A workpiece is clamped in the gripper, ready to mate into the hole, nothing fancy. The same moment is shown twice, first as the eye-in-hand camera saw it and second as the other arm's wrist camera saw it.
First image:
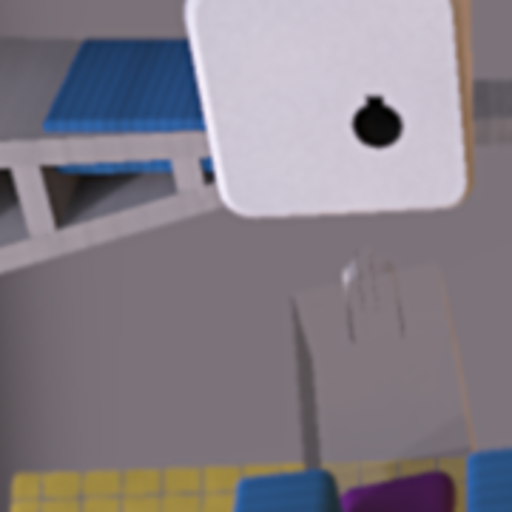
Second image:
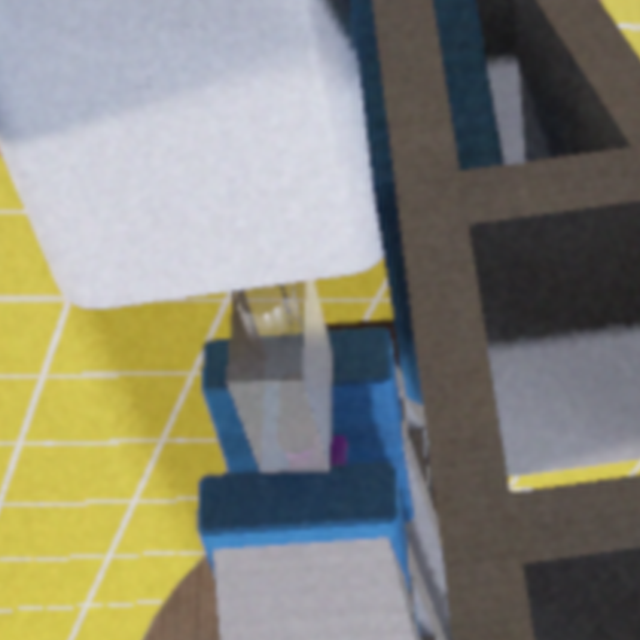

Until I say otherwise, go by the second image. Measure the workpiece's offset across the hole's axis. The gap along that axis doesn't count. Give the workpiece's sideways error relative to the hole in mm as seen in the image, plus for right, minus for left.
+1.9 mm

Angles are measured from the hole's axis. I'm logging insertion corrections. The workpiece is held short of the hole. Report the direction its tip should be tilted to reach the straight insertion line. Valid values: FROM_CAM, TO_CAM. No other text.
FROM_CAM
